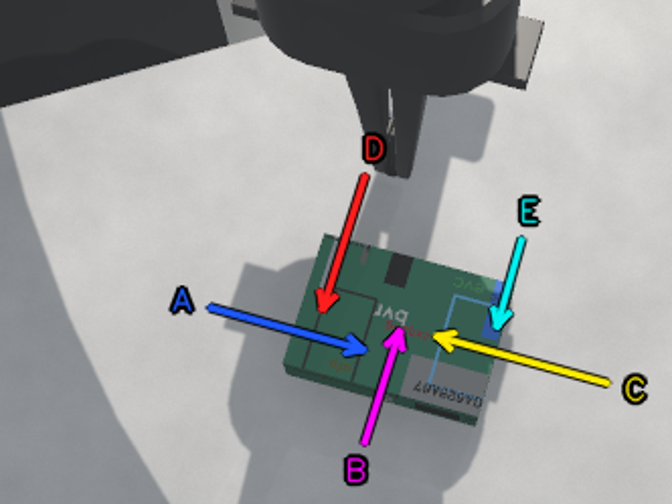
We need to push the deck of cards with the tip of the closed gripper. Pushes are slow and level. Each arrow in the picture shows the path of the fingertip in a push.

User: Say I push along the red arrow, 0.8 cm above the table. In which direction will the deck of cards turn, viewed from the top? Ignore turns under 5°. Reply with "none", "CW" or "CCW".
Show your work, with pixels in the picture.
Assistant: The push goes from (365, 176) to (322, 309).
In the picture, it goes mostly down.
The center of mass is at (400, 330).
The push's line passes left of the center of mass.
Pushing down, left of the center of mass, turns it counterclockwise.
Answer: CCW
